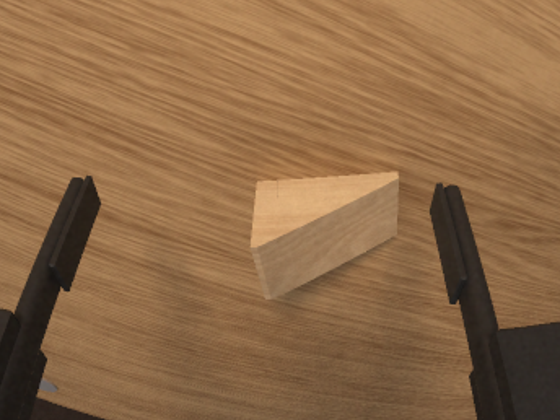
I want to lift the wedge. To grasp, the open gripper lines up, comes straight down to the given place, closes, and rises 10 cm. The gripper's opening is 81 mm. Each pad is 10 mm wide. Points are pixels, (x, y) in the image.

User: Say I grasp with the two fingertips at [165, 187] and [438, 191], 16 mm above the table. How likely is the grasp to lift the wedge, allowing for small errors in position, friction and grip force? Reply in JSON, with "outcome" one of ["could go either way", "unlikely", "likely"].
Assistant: {"outcome": "unlikely"}
